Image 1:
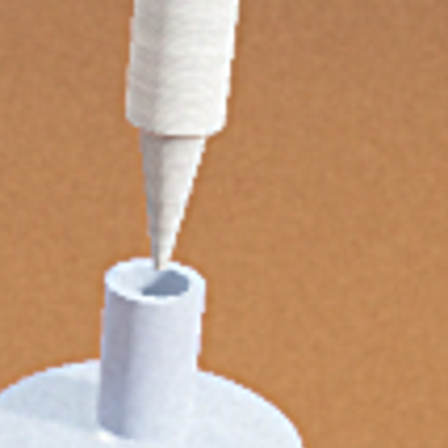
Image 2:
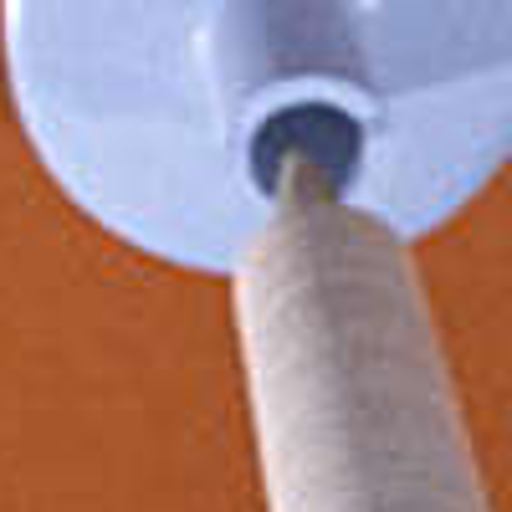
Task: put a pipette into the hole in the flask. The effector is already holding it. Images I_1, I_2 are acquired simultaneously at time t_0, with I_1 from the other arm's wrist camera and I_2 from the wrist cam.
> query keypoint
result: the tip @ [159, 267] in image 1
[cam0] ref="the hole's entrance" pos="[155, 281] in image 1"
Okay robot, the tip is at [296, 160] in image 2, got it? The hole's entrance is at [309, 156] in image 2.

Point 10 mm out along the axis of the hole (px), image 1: [162, 207]
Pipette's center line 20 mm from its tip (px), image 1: [174, 113]
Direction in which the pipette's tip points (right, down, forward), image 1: [-0.08, 0.89, 0.44]
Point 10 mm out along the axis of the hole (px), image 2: [325, 216]
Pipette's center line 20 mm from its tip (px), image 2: [326, 287]
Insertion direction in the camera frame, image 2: [0.09, -0.35, 0.93]
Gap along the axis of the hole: 2.6 mm
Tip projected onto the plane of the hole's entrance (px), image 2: [292, 144]
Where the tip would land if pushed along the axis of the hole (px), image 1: [157, 286]
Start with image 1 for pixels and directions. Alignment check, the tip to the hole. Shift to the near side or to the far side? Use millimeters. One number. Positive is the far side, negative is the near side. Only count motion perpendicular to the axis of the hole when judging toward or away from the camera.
1.5
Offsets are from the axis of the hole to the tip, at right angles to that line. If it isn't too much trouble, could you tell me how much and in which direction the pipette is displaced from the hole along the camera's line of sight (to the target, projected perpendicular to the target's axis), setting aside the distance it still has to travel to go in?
1.5 mm toward the camera
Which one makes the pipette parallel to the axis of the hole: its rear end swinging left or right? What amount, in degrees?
0°
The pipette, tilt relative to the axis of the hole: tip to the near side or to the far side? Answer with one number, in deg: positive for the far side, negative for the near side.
0
